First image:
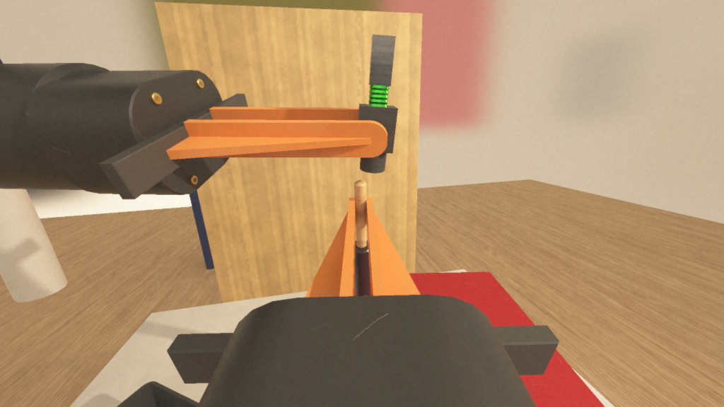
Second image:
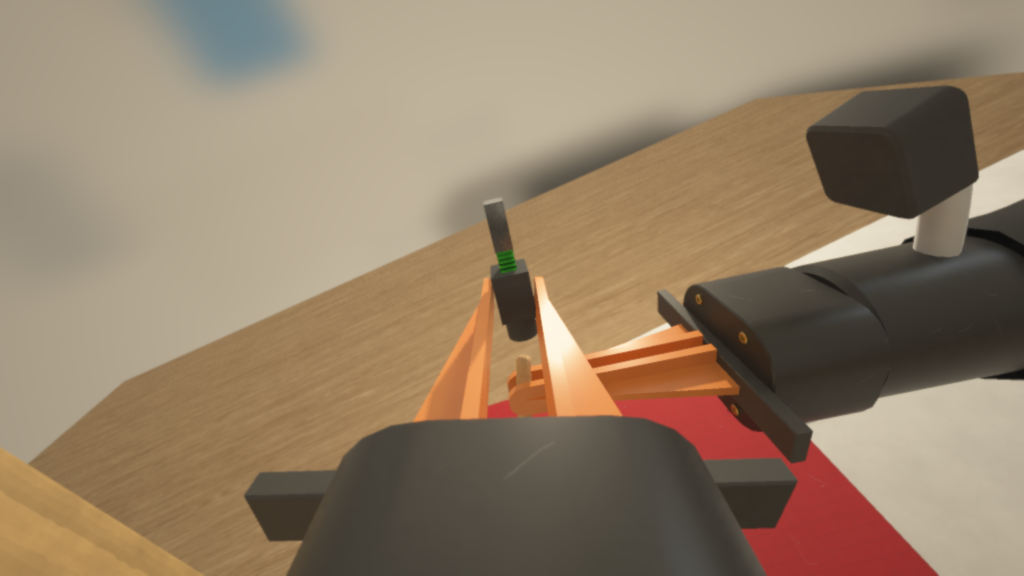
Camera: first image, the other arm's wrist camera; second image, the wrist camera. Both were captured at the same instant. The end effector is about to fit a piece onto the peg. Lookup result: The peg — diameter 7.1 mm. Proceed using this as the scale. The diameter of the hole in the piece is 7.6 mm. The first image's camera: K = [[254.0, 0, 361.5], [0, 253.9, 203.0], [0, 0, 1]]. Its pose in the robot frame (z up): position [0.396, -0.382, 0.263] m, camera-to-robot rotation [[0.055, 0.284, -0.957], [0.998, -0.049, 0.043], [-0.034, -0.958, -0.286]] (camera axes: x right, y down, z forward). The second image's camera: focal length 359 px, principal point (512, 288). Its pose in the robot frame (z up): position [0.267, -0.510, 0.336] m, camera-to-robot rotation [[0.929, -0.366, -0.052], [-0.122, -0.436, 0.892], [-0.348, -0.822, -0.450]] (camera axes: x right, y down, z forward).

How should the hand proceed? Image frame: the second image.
Tilt the piece's tail end 10° right and 4° towards the camera, pivoting on its leading end. Shift the piece 7 mm towards the camera. Then slide it straight on.
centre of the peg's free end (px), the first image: (360, 181)
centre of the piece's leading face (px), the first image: (372, 169)
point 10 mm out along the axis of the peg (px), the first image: (359, 166)
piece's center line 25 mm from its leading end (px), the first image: (376, 122)
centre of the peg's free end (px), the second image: (523, 357)
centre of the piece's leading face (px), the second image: (523, 334)
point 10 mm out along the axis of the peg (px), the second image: (523, 339)
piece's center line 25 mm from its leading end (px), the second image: (512, 285)
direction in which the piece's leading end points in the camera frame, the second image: [0.21, 0.90, 0.37]
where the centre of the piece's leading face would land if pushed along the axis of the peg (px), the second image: (523, 348)
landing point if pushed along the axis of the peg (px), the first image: (372, 182)
